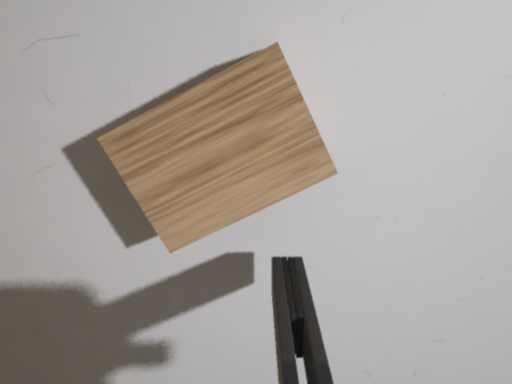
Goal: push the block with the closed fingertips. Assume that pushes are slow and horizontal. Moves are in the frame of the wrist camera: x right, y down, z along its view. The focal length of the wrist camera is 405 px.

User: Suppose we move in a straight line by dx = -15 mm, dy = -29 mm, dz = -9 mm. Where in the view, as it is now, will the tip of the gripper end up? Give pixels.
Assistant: (237, 183)

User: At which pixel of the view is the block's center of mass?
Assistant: (222, 148)

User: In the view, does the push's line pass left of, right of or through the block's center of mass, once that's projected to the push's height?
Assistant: Through it

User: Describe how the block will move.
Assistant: It slides along with almost no turn.
